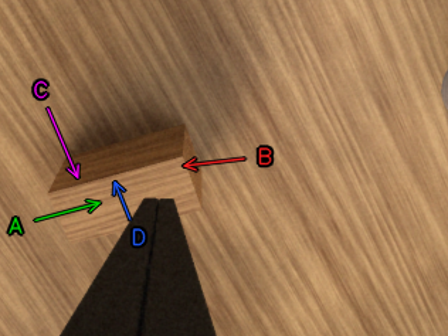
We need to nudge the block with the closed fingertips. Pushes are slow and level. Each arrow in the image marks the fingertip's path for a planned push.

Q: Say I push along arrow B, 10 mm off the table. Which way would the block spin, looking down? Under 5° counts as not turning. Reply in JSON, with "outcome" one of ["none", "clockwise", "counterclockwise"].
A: {"outcome": "none"}
